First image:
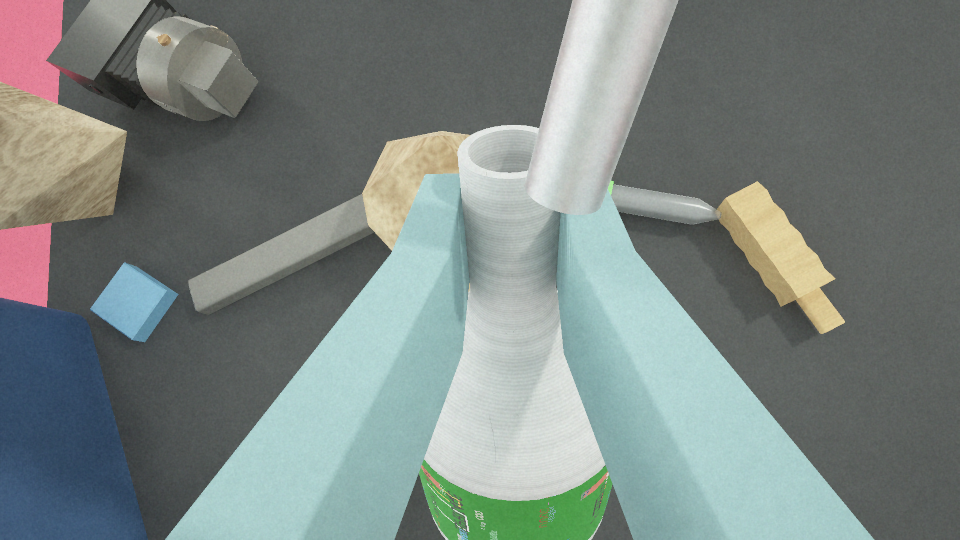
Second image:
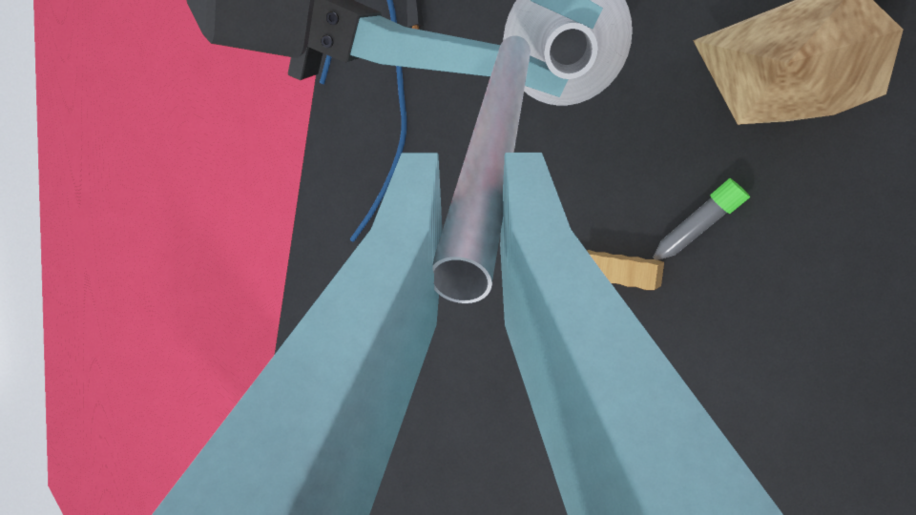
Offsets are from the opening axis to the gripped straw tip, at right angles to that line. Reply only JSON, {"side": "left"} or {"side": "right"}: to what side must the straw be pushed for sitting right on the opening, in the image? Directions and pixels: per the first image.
{"side": "left"}
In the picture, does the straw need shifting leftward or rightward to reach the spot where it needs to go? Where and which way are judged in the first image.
It needs shifting leftward.
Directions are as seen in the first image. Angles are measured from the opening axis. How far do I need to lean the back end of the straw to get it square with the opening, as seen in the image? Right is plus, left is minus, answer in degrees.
-13°
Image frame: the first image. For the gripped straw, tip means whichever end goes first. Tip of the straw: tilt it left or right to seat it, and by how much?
Right by 13°
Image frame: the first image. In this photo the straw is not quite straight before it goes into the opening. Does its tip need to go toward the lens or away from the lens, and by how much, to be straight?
Away from the lens, 6°
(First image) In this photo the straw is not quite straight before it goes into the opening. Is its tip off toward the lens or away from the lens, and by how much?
Toward the lens, 6°
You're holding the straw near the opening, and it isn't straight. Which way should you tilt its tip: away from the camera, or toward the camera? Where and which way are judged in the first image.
away
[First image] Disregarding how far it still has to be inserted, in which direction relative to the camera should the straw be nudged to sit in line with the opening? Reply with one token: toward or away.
away
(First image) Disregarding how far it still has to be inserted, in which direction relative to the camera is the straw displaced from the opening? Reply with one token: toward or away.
toward
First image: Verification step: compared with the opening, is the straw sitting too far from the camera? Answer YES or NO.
NO
